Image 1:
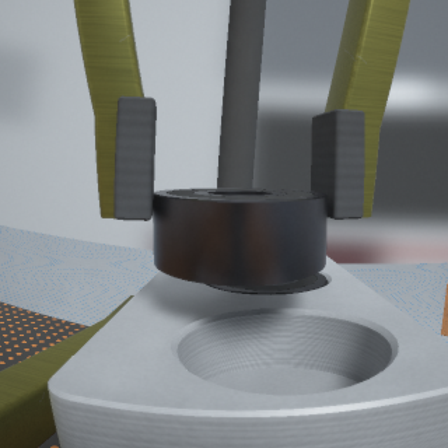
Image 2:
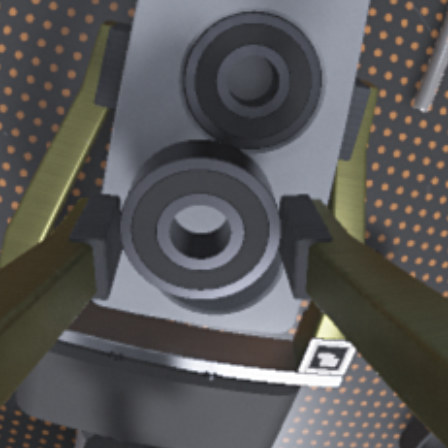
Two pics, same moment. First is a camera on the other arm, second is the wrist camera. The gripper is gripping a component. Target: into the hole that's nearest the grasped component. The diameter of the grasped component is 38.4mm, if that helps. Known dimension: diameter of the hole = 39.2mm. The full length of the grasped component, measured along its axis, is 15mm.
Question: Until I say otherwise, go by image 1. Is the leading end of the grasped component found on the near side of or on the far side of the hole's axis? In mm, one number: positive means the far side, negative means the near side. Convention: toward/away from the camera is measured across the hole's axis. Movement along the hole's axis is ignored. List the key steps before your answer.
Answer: Image 1: leading end at [240, 260], hole at [284, 340]
Image 2: leading end at [200, 208], hole at [216, 256]
Let g be the gap along the axis, d the offset away from image 1's camera, and s the offset to the right in image 1
s ≈ -9.1 mm
In image 1 it looks 17.8 mm out along the axis: 0.93 g + 0.38 d + 0.02 s = 17.8
In image 2 it looks -13.1 mm out along the axis: 0.42 g - 0.86 d + 0.28 s = -13.1
Solving: g = 11.9 mm, d = 18.1 mm
=> +18.1

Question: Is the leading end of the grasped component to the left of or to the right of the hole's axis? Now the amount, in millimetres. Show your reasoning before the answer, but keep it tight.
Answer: Leading end at [240, 260], hole at [284, 340]
Gap along the axis ≈ 12.1 mm
Pushed straight in, it lands at [240, 311]
Its miss has a component of 44.3 px left
Scale that way ≈ 4.88 px/mm
Offset = 44.3 / 4.88 = 9.1 mm
=> Left, 9.1 mm

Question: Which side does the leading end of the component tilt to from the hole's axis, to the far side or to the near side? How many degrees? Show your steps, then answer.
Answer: If it were straight, the component would be seen about 79° from end-on
It's seen about 76° from end-on
Its back end leans 79 - 76 = 3° to the near side, so its leading end points to the far side
=> Far side, 3°

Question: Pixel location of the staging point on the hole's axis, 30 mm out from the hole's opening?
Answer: [286, 179]

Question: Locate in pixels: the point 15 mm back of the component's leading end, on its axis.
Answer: [240, 194]

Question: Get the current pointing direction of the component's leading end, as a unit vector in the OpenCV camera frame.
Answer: [-0.01, 1.00, -0.07]

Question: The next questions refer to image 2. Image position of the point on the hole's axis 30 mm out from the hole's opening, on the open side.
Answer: [220, 306]

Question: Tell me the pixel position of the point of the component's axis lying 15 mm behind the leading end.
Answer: [200, 232]

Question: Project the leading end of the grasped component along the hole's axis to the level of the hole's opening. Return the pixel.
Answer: [200, 194]
